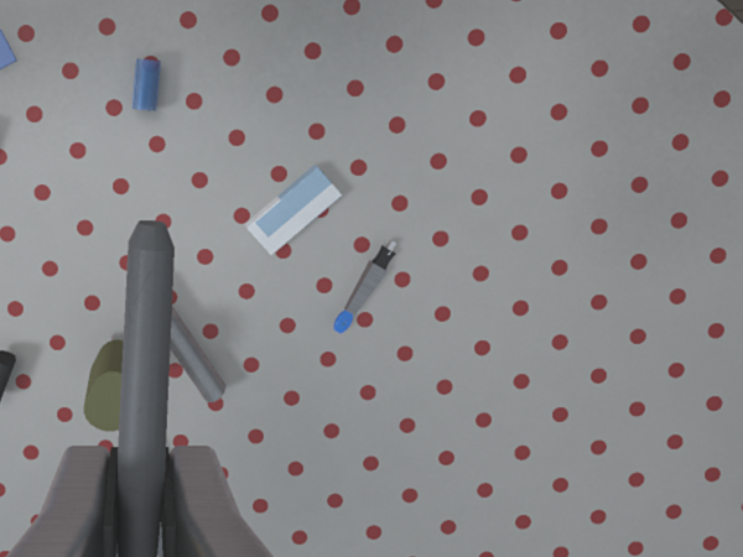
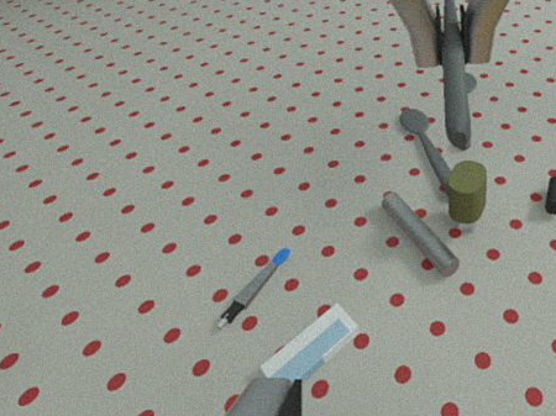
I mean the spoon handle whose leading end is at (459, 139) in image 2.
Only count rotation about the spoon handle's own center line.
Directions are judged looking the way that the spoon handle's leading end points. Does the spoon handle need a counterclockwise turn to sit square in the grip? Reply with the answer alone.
Yes
